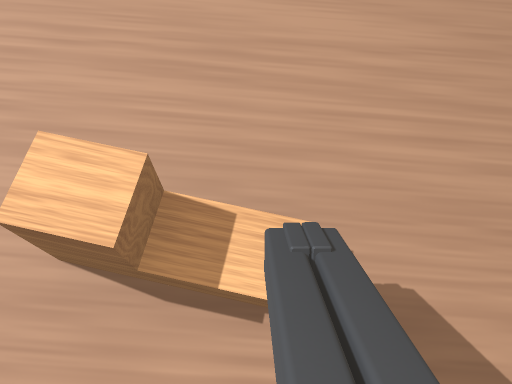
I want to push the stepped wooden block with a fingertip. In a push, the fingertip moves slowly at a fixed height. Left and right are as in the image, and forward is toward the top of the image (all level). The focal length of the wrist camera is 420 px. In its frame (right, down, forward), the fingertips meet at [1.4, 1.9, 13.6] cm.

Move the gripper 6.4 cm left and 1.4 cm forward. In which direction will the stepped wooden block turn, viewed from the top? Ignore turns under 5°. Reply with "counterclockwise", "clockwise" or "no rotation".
no rotation
